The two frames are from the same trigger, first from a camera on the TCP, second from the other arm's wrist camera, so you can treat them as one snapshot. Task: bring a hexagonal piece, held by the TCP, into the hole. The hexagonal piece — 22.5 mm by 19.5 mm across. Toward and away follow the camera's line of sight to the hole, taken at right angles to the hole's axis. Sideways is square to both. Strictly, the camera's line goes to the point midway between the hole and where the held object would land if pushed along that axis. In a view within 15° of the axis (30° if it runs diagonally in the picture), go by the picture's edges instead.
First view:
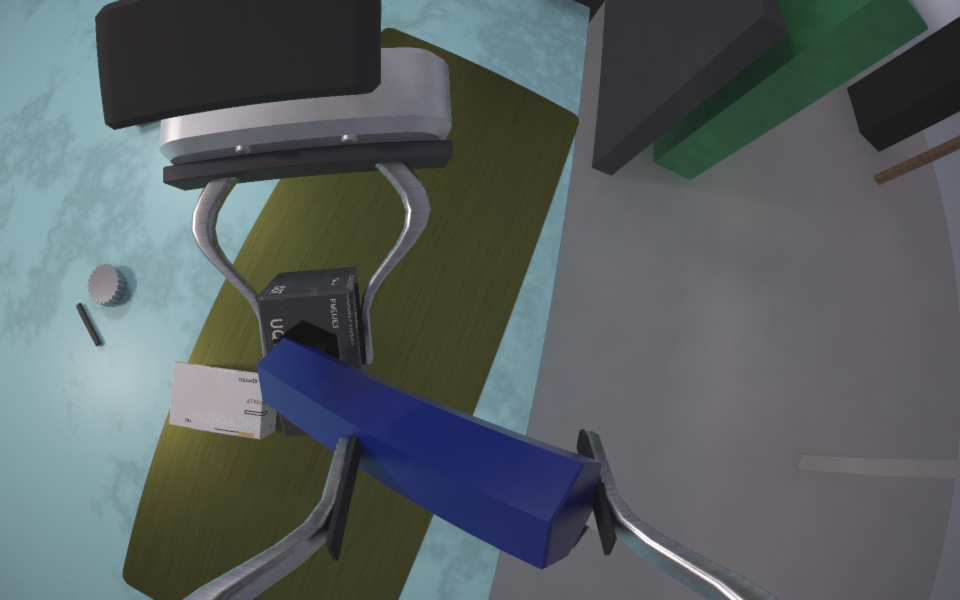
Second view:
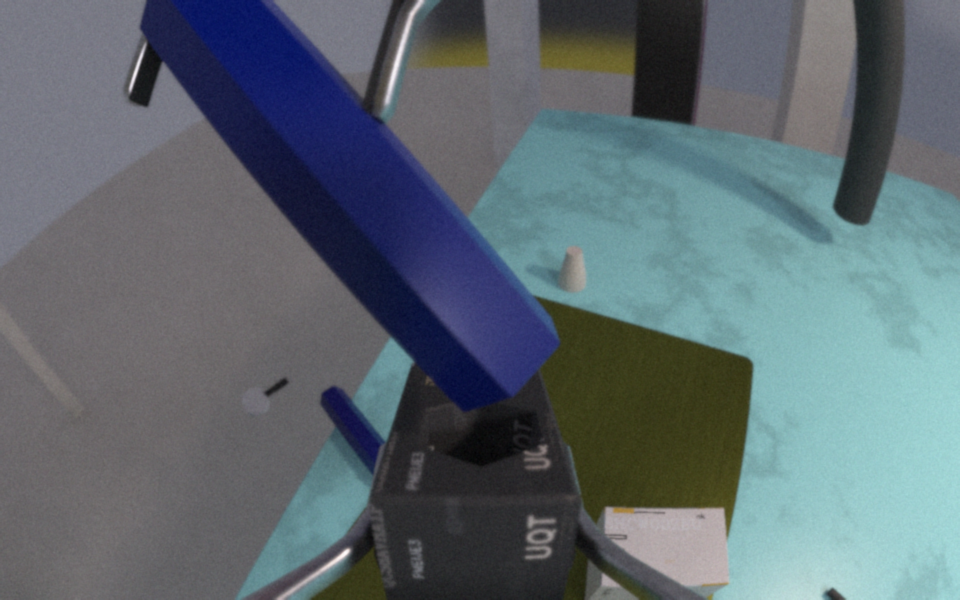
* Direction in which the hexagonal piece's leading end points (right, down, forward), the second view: [0.64, 0.74, 0.19]
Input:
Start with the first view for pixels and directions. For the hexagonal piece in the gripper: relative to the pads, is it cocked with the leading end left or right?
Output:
Left
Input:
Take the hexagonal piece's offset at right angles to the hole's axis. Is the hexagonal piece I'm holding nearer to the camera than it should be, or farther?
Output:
It's farther than it should be.
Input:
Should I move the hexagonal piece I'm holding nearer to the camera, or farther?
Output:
I should move it nearer.
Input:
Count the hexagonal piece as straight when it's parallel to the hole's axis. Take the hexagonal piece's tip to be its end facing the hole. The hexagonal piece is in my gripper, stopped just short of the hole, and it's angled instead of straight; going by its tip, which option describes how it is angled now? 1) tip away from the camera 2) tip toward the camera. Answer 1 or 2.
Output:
1
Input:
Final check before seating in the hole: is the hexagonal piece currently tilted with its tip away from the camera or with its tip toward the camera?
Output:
It is tilted with its tip 21° away from the camera.
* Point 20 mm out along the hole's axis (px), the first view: (299, 383)
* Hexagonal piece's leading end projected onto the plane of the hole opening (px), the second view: (508, 425)
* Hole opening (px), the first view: (308, 355)
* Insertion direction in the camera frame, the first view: [-0.21, -0.26, 0.94]
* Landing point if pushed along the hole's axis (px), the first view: (293, 357)
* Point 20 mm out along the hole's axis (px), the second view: (481, 319)
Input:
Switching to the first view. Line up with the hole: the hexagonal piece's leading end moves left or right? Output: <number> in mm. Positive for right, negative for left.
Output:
4.3
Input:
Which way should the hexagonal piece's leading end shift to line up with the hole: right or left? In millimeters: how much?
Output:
4.3 mm right
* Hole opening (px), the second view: (480, 426)
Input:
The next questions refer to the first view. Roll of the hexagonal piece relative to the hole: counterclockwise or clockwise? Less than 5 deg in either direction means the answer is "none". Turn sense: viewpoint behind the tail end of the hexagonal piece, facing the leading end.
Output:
none
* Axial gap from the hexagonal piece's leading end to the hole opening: 11.7 mm
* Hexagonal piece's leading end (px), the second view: (510, 365)
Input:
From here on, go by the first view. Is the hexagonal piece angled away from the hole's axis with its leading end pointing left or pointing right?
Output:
Left
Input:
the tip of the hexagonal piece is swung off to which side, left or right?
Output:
left
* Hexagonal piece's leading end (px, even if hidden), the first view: (287, 373)
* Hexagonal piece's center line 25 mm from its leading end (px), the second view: (410, 253)
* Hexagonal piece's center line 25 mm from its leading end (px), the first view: (335, 401)
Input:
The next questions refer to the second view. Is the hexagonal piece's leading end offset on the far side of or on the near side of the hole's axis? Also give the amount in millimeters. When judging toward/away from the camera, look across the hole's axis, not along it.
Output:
0.6 mm to the far side
